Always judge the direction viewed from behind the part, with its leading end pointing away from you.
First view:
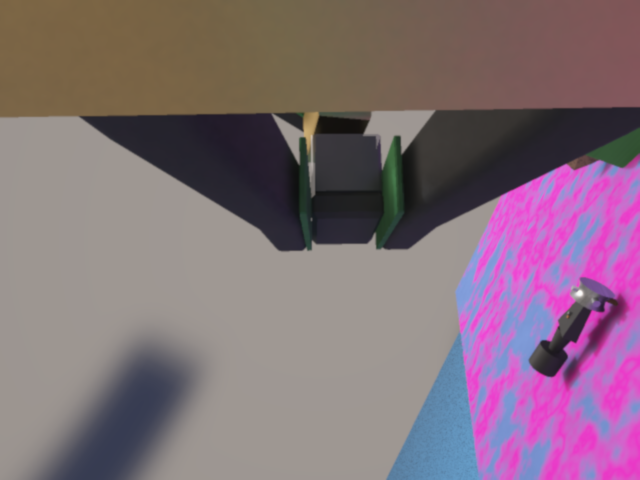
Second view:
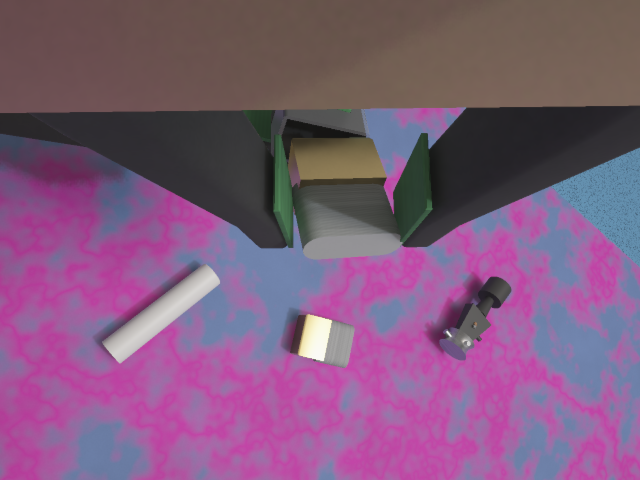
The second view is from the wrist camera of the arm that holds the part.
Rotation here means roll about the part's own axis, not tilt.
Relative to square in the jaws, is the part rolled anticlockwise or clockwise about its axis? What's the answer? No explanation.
clockwise
